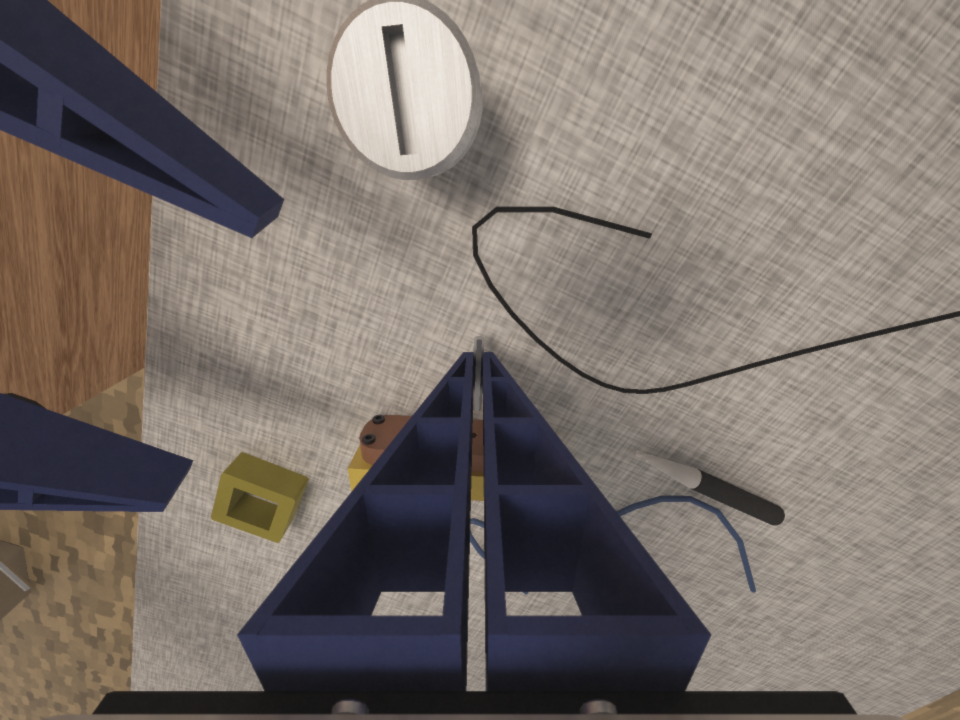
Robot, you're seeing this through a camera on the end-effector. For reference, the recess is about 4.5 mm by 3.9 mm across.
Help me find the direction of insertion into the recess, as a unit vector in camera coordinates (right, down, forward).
[-0.03, 0.89, 0.45]

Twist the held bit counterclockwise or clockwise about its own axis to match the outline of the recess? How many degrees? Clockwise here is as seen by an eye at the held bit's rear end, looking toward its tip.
Hard to tell from this view: probably between 26.0° clockwise and 16.0° counterclockwise. I'd look again from closer, or from another side.

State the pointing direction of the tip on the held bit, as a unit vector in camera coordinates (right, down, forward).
[-0.03, 0.89, 0.45]

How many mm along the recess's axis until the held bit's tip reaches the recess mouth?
16.4 mm

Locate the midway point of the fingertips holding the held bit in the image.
(478, 367)

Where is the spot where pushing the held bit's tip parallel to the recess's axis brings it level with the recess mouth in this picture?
(475, 439)

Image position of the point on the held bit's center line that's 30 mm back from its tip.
(478, 346)

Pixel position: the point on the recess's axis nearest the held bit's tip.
(473, 405)

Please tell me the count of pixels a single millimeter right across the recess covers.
2.2

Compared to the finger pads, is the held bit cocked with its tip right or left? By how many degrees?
left, 1.9°

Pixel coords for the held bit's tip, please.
(476, 409)

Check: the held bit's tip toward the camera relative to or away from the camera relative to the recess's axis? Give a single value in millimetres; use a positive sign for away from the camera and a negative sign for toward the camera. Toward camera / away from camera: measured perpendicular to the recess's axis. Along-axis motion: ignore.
-3.1

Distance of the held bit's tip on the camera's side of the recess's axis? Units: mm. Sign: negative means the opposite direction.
3.1
